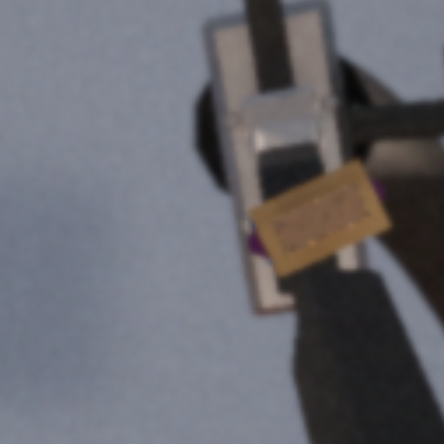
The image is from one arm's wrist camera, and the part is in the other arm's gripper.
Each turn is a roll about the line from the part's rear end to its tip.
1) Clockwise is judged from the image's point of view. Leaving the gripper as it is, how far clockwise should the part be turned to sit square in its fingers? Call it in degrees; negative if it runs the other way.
16

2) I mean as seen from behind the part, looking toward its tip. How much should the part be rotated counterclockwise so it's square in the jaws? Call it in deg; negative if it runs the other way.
16

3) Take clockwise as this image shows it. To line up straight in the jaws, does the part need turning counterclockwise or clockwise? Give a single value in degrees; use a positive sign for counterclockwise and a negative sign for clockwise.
-16

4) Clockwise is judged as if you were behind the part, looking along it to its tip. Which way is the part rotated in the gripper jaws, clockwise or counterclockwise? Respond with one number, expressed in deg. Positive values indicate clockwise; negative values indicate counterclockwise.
16
